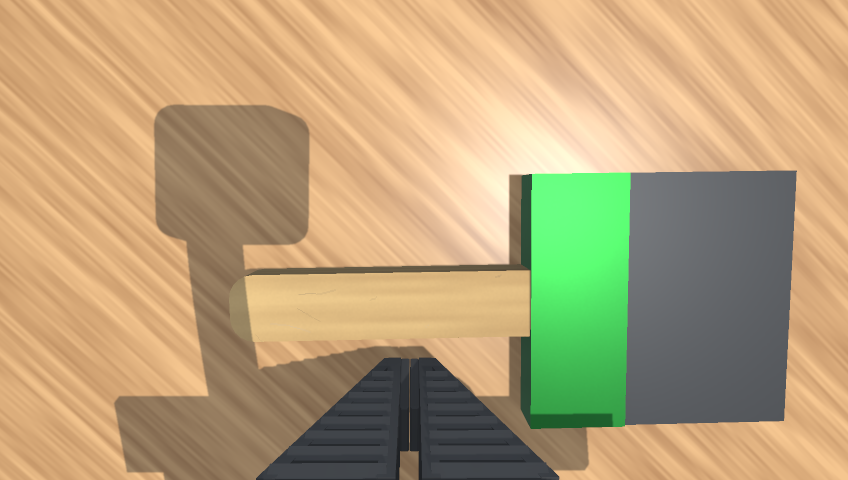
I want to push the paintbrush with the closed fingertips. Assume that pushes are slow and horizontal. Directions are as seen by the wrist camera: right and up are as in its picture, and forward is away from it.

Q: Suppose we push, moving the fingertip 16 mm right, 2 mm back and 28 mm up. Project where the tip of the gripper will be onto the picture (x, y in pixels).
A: (468, 278)

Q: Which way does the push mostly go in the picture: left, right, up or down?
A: up

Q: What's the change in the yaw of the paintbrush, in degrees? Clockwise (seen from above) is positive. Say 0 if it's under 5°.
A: 18

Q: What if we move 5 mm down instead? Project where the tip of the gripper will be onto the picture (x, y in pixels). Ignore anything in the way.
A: (409, 397)
